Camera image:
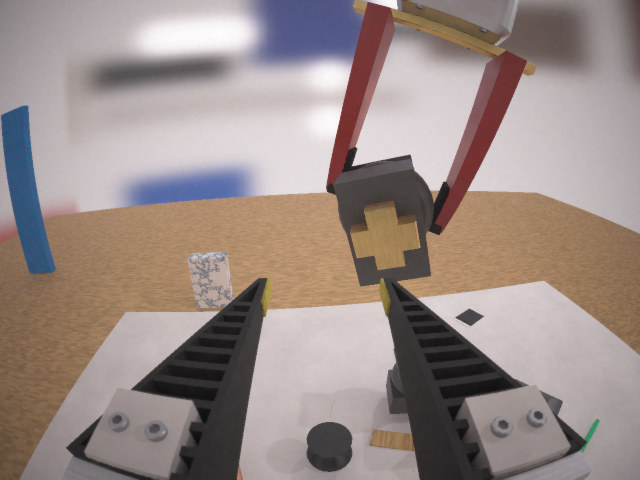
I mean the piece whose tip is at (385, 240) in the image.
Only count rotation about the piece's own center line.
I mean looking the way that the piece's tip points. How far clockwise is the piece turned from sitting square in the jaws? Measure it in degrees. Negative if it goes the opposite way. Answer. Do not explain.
32

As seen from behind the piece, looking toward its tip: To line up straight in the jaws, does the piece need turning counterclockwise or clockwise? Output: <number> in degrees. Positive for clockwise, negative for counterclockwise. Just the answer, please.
-32

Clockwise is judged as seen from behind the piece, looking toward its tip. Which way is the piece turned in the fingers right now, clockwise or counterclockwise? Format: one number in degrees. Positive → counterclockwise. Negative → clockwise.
-32
